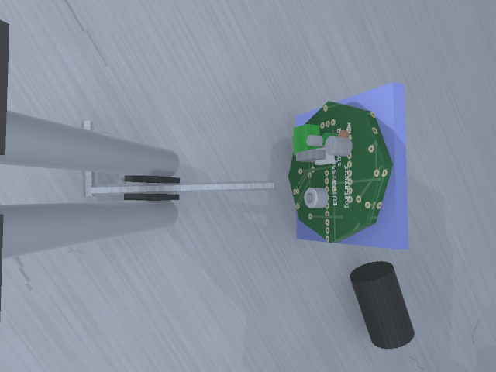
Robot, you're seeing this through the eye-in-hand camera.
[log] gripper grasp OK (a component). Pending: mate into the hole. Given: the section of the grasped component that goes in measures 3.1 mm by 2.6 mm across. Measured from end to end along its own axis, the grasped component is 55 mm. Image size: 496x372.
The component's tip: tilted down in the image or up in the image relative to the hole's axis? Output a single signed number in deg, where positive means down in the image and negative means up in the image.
-3.0
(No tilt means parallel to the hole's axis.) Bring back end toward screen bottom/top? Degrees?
Toward screen top, 3.0°
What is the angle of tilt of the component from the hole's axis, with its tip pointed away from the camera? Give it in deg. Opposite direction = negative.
-10.9
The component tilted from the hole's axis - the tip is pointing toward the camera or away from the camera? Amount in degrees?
10.9° toward
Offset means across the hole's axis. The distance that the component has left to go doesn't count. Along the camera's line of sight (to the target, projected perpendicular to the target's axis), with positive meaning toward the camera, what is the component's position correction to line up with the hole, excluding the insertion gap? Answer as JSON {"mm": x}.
{"mm": 6}
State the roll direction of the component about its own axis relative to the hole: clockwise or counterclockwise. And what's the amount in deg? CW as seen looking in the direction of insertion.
Unclear from this view: probably between 23.0° clockwise and 15.0° counterclockwise. A closer look or another angle would help.
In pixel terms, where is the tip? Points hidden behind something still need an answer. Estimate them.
(272, 185)
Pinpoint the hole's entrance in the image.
(309, 197)
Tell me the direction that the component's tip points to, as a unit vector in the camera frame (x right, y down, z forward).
[0.95, -0.03, 0.31]
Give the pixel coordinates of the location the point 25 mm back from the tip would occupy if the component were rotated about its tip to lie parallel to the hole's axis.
(197, 182)
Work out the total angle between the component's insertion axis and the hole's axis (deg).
11.3
